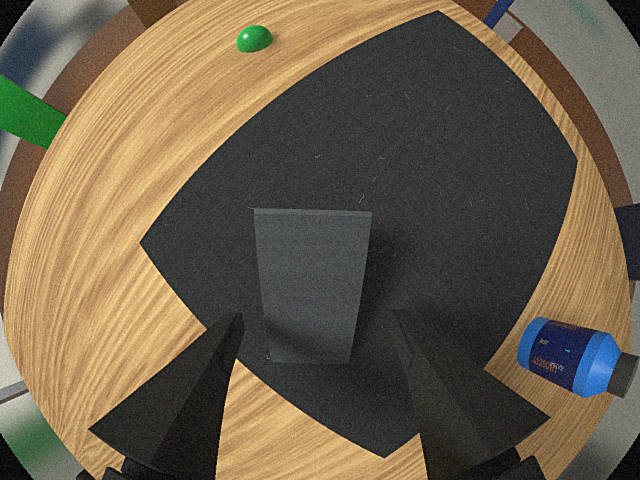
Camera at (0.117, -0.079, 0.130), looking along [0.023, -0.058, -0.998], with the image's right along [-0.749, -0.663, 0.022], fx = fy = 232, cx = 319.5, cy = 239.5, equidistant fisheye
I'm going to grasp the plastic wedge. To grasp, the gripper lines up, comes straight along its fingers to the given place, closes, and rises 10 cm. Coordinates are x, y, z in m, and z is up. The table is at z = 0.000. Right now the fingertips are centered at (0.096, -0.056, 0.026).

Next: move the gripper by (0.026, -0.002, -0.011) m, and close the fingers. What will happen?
A finger hits the plastic wedge on the way in.
